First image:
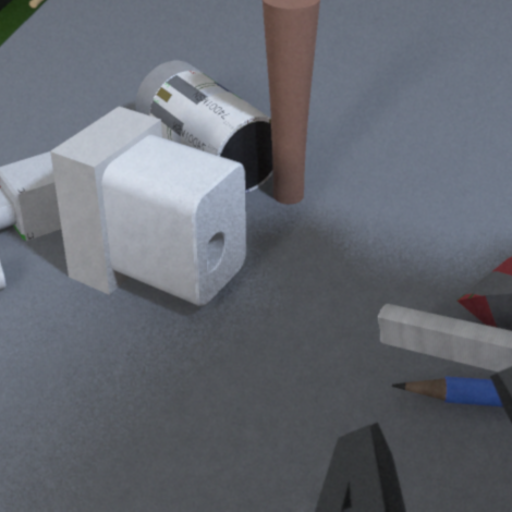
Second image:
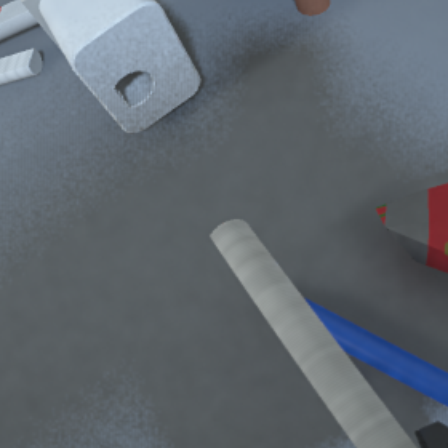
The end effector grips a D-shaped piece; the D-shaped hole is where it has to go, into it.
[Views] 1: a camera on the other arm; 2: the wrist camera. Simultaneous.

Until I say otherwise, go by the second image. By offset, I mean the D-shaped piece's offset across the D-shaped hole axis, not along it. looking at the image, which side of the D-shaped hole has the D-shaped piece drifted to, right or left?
left
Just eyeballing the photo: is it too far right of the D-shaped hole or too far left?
It's too far left.
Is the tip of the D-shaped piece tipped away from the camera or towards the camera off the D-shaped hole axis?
away
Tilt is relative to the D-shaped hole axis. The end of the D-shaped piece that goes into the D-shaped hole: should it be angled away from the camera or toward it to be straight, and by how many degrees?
Toward the camera, 10°
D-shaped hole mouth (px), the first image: (214, 252)
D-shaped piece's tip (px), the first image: (383, 323)
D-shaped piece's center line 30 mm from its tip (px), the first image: (488, 347)
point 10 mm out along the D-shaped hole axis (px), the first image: (241, 262)
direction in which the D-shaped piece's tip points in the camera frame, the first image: [-0.85, -0.10, 0.51]
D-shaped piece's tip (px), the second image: (227, 236)
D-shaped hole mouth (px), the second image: (133, 90)
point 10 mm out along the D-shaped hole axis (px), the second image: (147, 109)
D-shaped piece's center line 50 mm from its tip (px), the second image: (348, 405)
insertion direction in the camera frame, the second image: [-0.55, -0.75, 0.37]
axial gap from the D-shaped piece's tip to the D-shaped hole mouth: 58.1 mm
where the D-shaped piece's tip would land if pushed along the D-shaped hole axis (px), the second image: (130, 94)
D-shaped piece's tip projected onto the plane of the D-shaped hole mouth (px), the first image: (212, 256)
